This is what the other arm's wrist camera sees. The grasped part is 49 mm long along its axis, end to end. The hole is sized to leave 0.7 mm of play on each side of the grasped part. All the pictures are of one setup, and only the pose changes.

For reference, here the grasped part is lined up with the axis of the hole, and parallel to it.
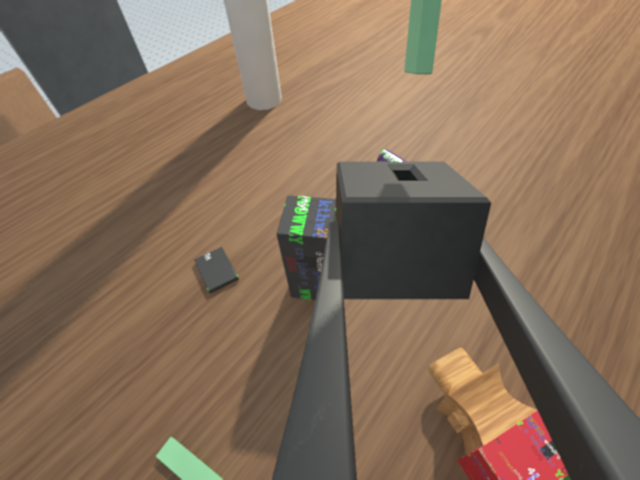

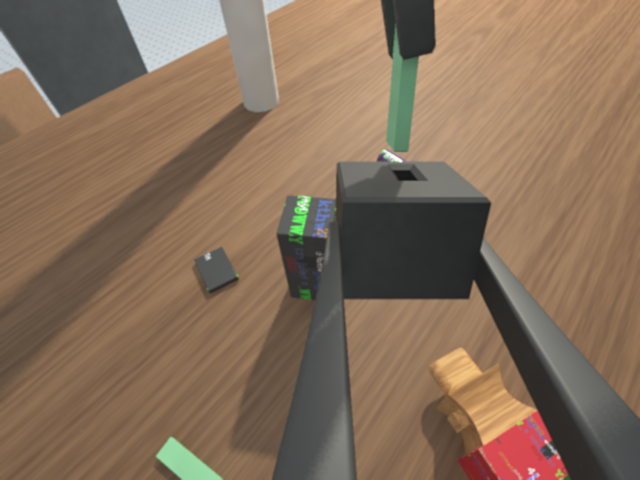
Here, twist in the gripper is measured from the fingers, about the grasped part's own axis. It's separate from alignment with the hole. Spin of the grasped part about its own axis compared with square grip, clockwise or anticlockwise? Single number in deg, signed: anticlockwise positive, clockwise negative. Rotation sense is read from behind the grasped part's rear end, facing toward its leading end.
0
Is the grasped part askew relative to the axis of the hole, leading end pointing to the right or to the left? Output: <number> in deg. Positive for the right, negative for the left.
0
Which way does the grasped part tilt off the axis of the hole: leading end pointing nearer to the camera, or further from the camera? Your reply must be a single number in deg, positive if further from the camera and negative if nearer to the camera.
0
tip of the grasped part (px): (396, 146)
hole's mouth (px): (406, 171)

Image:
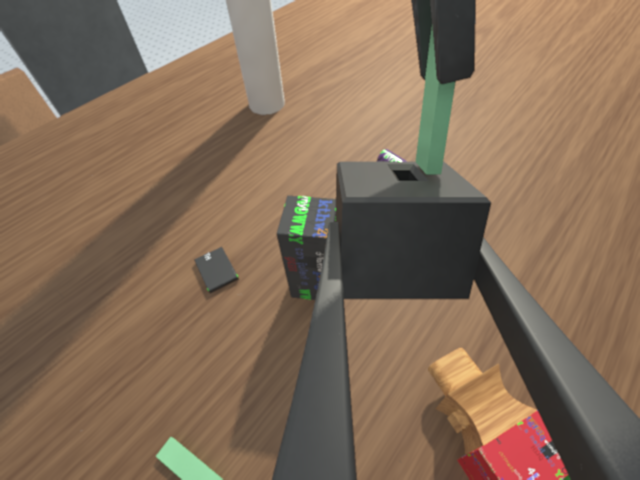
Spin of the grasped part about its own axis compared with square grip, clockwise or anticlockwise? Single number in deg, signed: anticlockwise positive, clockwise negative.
0
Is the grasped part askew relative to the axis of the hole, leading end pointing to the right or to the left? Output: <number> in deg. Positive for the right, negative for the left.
0
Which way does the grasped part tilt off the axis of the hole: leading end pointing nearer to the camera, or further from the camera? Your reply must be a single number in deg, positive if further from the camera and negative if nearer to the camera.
0
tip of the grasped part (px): (427, 168)
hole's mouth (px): (406, 171)
